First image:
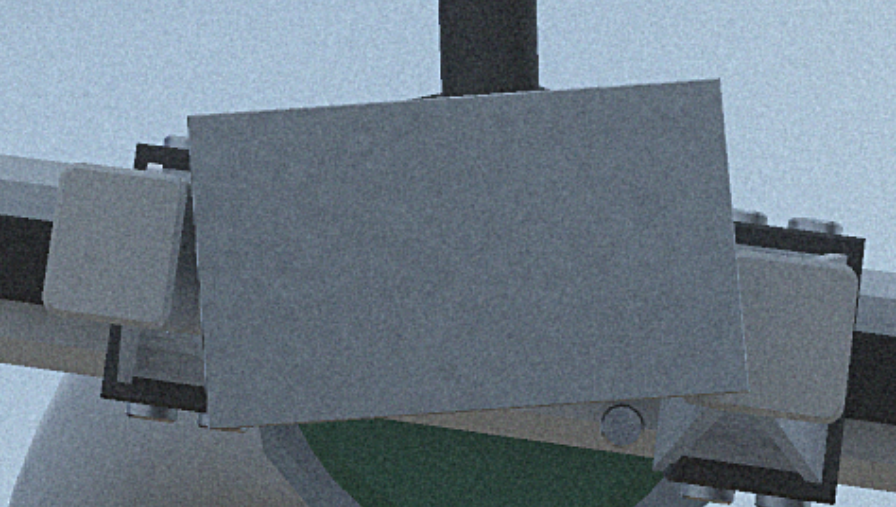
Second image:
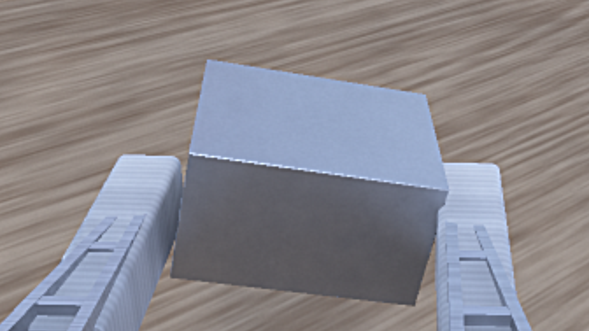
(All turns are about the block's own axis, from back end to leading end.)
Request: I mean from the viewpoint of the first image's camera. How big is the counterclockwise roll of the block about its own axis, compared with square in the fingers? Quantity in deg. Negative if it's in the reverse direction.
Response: 12.1
